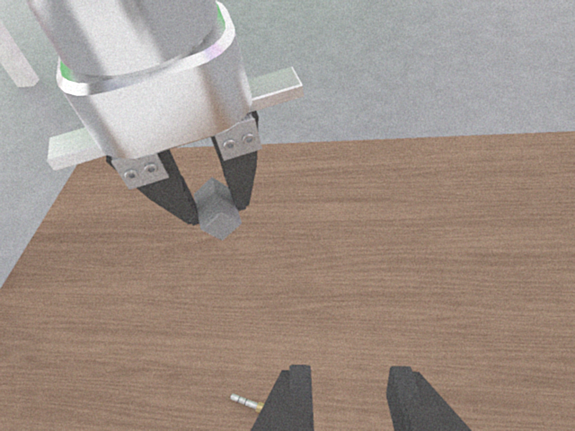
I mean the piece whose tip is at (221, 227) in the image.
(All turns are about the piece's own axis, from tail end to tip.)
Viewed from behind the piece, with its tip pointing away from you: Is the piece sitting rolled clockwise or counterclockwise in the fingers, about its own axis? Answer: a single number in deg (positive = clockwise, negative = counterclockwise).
31
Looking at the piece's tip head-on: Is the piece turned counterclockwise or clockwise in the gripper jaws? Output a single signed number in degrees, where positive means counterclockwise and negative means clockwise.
31
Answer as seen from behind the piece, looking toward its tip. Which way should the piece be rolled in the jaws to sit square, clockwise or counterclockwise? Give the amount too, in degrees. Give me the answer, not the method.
31 degrees counterclockwise
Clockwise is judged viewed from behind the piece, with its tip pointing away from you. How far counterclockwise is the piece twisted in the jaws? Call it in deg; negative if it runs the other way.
-31
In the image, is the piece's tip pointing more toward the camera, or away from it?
Toward
